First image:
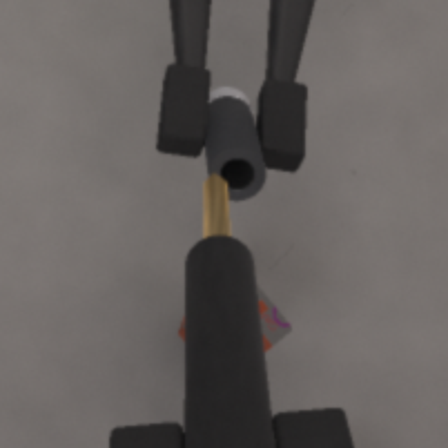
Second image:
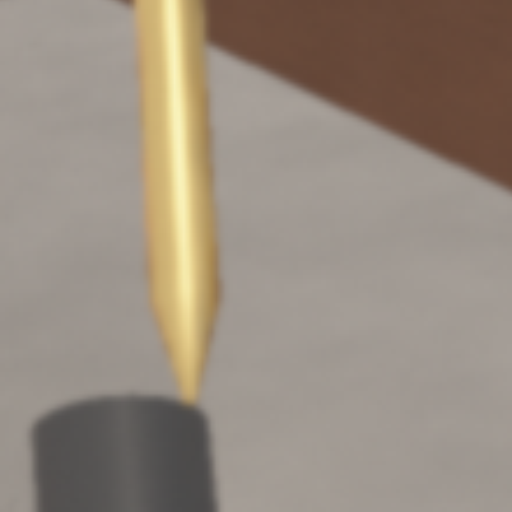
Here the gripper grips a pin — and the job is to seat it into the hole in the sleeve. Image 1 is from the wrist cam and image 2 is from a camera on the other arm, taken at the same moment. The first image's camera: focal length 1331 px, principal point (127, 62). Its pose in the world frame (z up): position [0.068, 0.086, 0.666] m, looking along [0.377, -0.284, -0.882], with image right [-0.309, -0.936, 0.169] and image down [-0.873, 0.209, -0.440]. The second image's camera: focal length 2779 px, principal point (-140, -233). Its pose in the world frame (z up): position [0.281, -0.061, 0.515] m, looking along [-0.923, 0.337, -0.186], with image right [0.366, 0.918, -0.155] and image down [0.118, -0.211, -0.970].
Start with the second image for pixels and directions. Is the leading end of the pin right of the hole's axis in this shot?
Yes
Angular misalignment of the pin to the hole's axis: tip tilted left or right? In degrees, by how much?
3 degrees left
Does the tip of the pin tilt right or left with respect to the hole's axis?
Left
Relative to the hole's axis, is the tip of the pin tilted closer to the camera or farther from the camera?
Farther
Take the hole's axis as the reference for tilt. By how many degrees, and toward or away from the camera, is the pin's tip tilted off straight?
2 degrees, away from the camera.
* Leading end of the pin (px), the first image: (214, 174)
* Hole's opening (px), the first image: (237, 174)
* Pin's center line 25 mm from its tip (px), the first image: (217, 228)
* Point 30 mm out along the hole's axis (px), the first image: (250, 248)
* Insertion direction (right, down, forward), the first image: [0.01, -0.32, 0.95]
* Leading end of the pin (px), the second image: (190, 405)
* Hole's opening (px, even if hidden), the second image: (119, 429)
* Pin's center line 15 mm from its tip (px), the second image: (178, 176)
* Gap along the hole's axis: 1.2 mm
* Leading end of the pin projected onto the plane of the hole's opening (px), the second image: (192, 424)
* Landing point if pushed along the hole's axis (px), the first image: (214, 171)
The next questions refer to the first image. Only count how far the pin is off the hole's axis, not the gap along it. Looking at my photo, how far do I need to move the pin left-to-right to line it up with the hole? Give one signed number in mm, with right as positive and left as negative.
+4.1 mm
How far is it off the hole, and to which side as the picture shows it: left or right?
4.1 mm to the left
